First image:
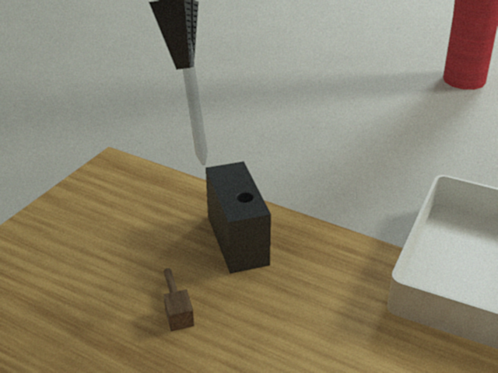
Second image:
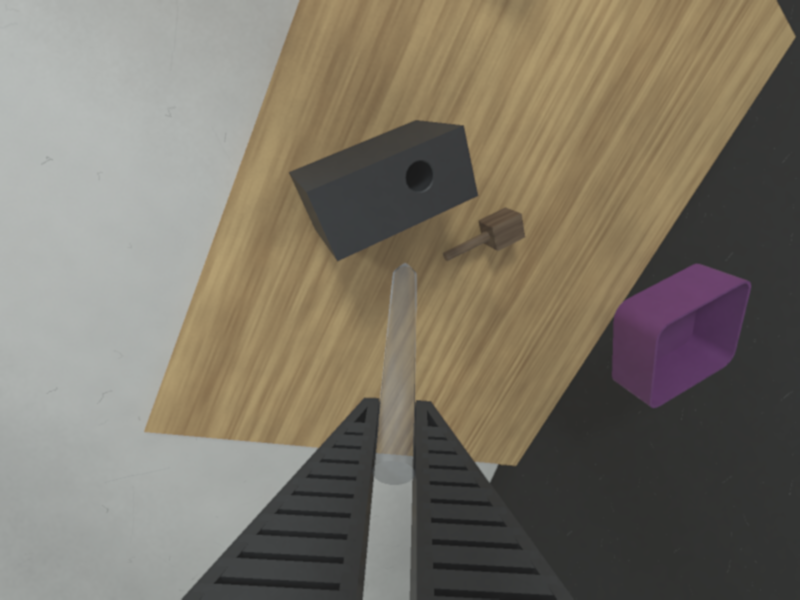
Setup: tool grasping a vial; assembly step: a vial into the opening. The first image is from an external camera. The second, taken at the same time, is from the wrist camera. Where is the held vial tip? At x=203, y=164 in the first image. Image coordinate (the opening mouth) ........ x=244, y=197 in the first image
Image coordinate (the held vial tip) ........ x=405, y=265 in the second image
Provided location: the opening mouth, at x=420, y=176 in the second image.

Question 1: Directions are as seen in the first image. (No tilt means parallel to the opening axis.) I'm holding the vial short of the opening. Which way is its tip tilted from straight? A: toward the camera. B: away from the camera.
A

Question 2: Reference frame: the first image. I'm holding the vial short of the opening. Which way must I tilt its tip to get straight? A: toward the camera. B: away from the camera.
B

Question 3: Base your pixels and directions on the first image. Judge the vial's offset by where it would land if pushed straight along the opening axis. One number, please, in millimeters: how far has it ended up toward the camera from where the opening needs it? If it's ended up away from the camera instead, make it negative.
-18 mm

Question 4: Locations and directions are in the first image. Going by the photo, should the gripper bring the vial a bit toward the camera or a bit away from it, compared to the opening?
A bit toward the camera, 18 mm.

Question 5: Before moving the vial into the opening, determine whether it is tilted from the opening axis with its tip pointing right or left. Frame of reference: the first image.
right

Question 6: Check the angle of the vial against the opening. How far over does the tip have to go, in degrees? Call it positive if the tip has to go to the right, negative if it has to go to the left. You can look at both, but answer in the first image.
-6°

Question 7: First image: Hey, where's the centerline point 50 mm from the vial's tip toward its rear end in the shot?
x=194, y=103

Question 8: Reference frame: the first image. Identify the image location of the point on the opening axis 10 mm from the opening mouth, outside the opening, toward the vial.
x=244, y=187

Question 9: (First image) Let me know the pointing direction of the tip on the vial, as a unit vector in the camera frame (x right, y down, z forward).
[0.13, 0.97, 0.20]

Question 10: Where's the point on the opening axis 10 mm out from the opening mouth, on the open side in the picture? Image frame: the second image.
x=429, y=180

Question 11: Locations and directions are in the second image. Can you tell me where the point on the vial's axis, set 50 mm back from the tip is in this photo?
x=401, y=340

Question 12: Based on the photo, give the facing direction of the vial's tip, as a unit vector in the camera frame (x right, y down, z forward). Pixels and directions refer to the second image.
[0.03, -0.57, 0.82]

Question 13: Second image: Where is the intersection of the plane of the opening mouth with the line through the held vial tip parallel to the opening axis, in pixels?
x=389, y=251

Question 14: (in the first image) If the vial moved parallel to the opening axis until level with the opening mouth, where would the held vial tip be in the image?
x=204, y=185
